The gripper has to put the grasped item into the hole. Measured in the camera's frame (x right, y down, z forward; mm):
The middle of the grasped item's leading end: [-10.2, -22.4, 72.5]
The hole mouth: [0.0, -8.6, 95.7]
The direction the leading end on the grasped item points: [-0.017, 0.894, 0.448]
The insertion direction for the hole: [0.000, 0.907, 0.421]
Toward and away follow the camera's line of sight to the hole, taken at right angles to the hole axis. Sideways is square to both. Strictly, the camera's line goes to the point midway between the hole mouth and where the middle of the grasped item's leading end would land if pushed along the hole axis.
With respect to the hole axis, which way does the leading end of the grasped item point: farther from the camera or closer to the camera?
Farther
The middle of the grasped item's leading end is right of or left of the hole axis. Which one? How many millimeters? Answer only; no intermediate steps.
Left, 11.1 mm
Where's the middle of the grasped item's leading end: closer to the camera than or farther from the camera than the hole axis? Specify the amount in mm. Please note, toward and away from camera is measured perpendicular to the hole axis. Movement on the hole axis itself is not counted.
Closer, 14.6 mm
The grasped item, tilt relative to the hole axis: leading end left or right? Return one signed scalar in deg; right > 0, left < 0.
-1
